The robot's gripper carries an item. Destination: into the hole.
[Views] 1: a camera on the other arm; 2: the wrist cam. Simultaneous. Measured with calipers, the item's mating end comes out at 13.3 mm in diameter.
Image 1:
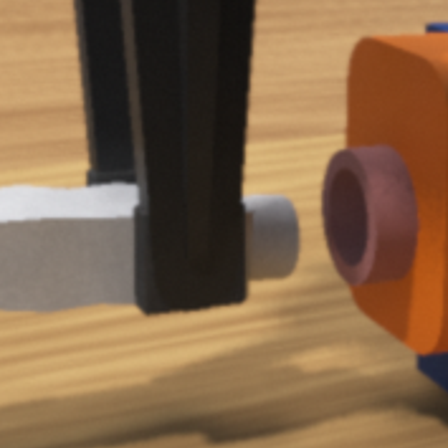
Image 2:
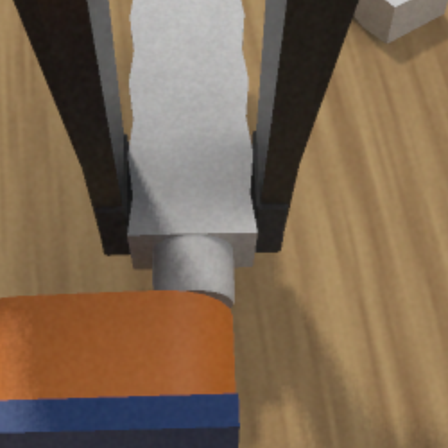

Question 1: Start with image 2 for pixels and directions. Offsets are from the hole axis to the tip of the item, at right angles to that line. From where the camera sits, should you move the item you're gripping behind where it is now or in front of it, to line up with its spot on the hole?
In front
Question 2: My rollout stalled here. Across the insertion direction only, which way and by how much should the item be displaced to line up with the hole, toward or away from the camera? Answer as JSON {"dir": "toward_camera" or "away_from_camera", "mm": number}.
{"dir": "toward_camera", "mm": 5}
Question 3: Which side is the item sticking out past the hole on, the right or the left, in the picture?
right
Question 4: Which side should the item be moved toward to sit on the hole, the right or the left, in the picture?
left
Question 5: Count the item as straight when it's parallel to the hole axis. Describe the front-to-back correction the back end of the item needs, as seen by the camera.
Leaning away from the camera
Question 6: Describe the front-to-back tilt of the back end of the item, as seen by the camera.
Leaning toward the camera
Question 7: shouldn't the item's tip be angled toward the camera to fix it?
yes
